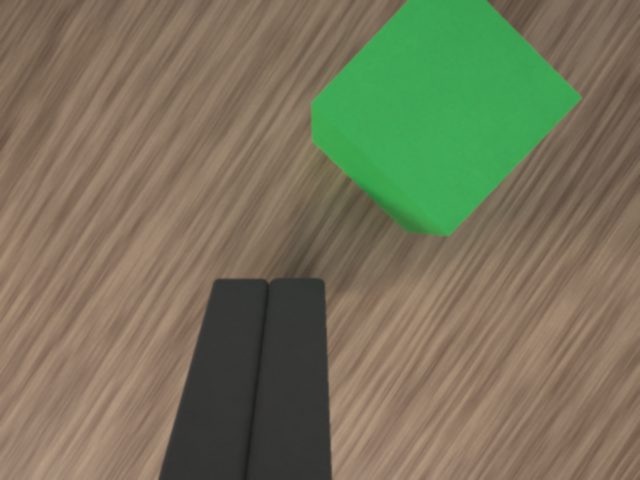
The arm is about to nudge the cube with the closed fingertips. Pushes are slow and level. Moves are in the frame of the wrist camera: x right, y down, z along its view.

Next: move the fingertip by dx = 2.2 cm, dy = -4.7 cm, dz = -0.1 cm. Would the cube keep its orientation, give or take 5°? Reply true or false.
false

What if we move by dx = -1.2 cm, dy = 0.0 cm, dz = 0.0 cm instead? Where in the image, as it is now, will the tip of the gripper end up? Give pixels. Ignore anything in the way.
[222, 307]
